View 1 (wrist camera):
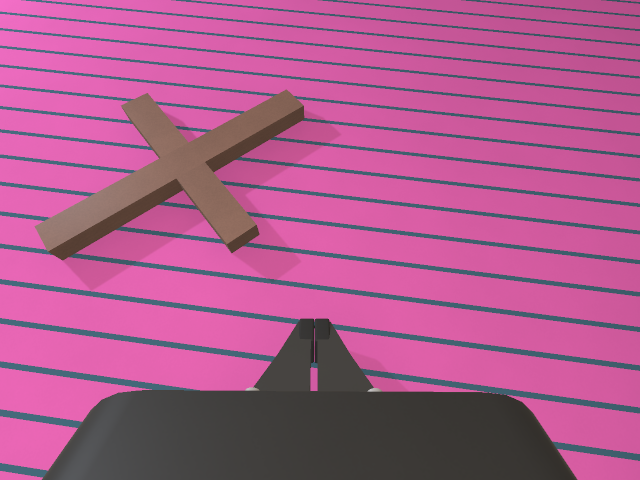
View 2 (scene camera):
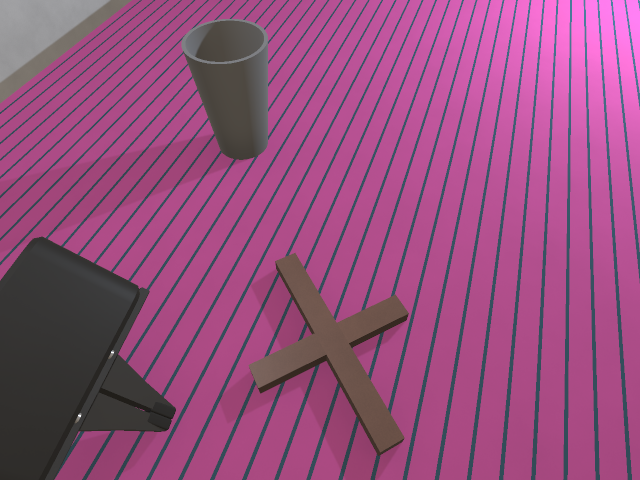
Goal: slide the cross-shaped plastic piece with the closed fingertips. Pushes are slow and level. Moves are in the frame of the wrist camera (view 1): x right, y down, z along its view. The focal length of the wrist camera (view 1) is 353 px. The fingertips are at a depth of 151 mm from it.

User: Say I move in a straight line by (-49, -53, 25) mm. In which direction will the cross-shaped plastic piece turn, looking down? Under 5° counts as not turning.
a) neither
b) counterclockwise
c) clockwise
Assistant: a

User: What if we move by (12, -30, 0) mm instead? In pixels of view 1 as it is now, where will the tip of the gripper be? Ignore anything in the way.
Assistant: (341, 258)

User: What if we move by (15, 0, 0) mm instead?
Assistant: (350, 329)

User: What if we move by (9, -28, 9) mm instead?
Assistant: (335, 262)

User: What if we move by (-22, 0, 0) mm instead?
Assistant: (263, 329)
